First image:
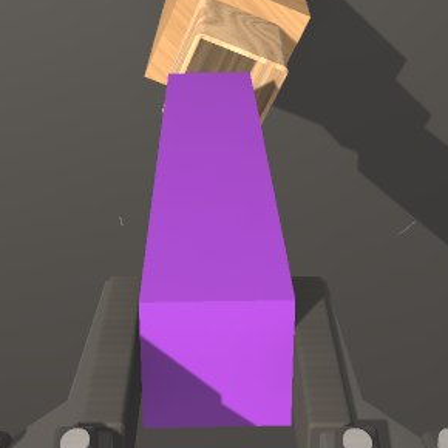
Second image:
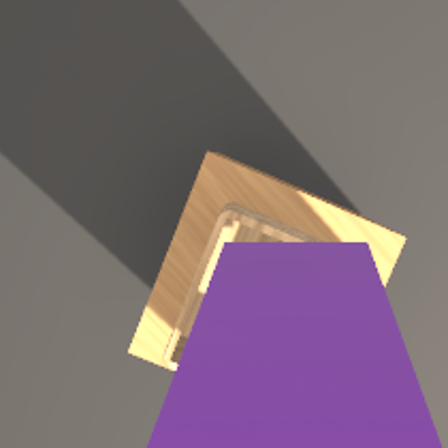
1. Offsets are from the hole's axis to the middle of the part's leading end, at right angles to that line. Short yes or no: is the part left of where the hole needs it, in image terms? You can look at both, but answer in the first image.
Yes
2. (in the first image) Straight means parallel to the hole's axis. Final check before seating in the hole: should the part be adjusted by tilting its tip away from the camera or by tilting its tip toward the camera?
It should be adjusted by tilting its tip 5° toward the camera.
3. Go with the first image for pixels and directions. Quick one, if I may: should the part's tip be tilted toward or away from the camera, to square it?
Toward
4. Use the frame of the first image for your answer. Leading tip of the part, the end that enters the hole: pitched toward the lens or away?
Away
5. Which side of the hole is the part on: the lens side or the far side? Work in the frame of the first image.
the far side
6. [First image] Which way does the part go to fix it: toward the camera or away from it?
Toward the camera, 3.2 mm.
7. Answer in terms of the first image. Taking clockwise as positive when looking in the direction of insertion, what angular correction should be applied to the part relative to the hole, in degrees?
23°
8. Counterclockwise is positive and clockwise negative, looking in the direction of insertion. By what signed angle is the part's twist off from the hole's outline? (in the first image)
+23°
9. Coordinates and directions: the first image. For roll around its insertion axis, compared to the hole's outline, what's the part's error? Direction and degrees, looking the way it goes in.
Counterclockwise 23°
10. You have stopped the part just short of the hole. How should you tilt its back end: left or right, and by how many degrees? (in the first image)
Left, 2°
